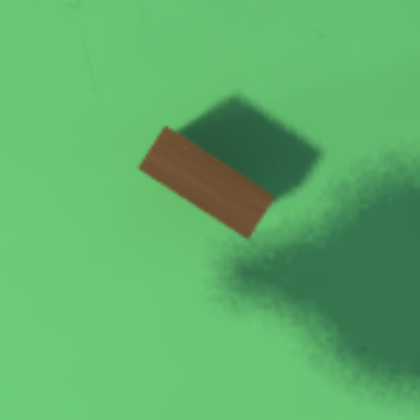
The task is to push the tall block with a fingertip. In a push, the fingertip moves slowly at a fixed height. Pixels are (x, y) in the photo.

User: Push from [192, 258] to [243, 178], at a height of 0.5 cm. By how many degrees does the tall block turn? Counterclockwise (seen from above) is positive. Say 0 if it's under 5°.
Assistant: 42
